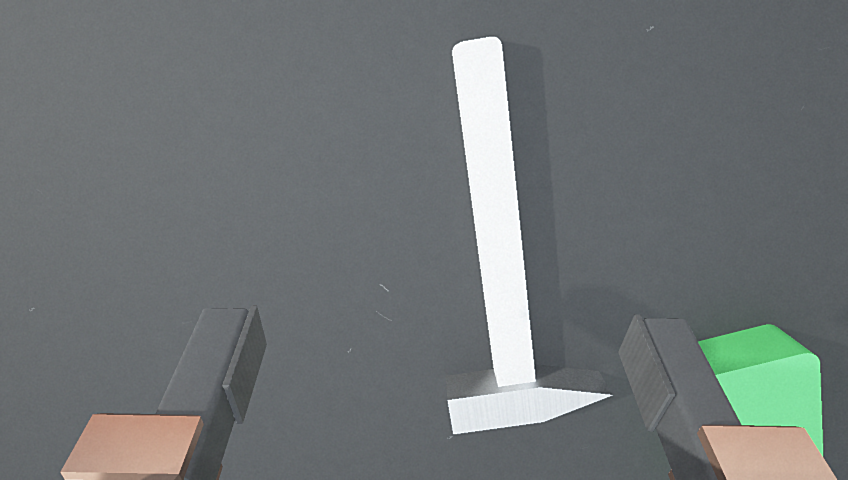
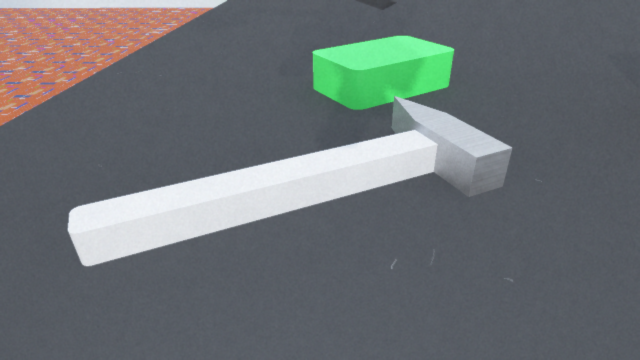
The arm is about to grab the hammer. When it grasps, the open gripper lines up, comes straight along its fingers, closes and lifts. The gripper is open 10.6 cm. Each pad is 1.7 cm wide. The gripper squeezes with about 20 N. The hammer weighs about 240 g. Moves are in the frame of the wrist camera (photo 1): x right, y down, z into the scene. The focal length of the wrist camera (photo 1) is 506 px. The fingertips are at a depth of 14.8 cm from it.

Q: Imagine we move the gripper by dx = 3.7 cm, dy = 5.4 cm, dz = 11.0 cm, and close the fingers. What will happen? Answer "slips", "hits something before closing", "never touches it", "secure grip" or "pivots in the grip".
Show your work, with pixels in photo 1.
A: Open fingertips: (404, 396) and (611, 400)
Their height above the table: 1.4 cm
Way in: clear.
The fingers overlap it by 1.0 cm from their tips.
Width at the pads: 6.8 cm
Once gripped, the pads press on it about 10° from head-on.
Weight: about 240 g
Center of mass: (509, 377)
The pads can hold that.
Answer: secure grip
